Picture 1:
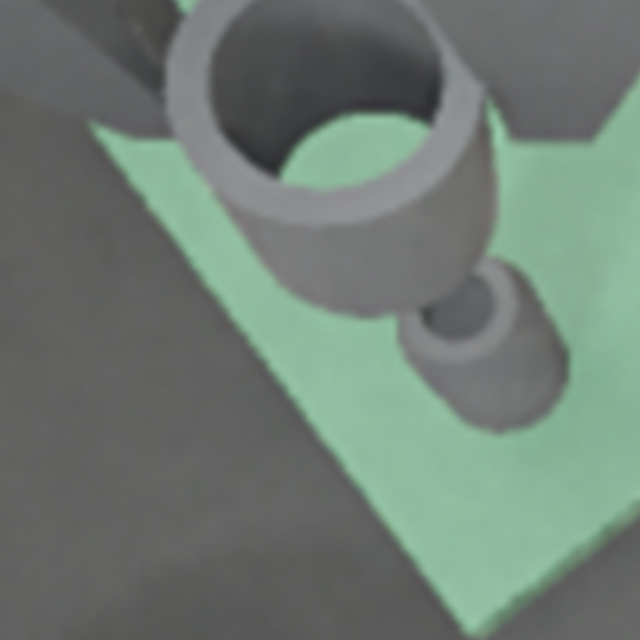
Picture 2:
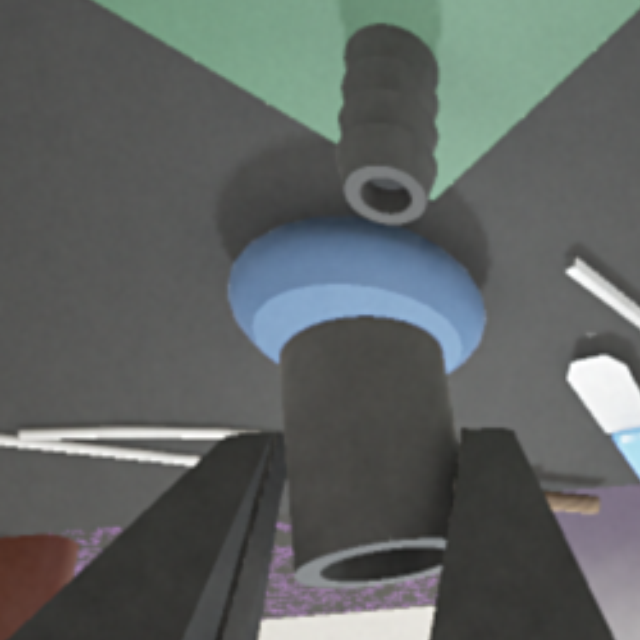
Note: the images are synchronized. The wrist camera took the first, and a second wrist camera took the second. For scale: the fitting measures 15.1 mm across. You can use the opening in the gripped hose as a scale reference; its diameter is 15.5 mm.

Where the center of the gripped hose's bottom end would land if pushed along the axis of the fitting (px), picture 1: [444, 294]
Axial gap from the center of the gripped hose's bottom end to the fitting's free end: 28.4 mm

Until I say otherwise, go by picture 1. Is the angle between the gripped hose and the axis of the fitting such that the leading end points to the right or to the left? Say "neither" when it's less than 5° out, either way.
Left

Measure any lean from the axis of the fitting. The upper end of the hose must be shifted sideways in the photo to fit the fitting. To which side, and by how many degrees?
Left, 8°
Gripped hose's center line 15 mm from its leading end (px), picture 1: [351, 143]
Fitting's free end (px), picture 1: [457, 305]
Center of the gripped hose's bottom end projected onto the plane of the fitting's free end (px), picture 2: [374, 191]
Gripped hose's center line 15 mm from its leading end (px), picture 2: [376, 461]
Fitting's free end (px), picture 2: [386, 196]
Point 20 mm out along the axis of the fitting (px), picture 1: [412, 243]

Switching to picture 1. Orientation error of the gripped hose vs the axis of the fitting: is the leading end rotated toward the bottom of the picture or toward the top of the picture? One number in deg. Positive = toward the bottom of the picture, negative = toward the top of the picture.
-3

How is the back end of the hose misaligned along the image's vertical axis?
Tilted down
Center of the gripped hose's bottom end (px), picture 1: [373, 199]
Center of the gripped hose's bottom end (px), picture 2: [364, 358]

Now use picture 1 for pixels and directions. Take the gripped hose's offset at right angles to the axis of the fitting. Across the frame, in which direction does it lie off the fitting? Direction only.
left

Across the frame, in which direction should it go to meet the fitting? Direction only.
right
